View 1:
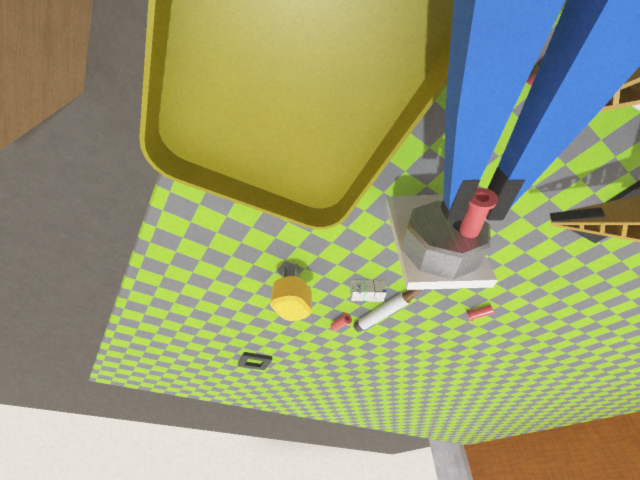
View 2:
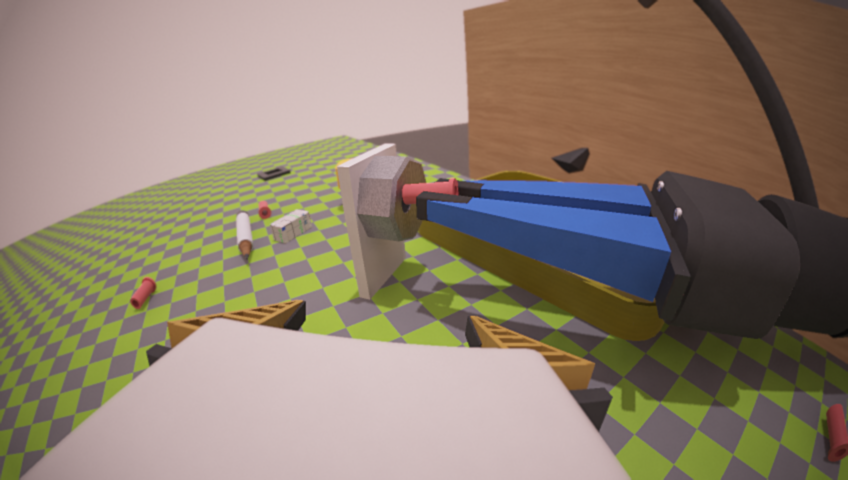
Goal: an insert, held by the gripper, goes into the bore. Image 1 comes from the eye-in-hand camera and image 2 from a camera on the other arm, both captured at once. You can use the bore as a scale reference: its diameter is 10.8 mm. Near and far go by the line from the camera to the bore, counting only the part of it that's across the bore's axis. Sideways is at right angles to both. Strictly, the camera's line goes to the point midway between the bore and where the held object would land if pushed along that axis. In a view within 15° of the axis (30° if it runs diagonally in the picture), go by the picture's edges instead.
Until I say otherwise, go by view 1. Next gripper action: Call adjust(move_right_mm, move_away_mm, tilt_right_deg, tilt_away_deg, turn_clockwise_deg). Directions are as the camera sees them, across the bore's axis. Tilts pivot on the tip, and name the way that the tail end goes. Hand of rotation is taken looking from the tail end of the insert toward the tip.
adjust(-3.7, 3.2, 2, 8, 0)
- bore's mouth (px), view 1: (463, 226)
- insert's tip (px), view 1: (469, 230)
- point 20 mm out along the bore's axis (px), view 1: (475, 197)
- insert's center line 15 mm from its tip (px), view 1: (476, 212)
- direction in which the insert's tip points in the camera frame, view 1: [0.14, 0.61, 0.78]
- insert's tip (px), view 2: (406, 194)
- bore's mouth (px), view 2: (406, 202)
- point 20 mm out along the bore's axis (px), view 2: (443, 205)
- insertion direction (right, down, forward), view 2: [-0.92, -0.12, 0.37]
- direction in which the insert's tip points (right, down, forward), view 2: [-0.94, 0.01, 0.33]
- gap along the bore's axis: 0.8 mm
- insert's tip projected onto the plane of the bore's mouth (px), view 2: (404, 194)
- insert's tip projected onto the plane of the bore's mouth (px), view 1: (468, 231)
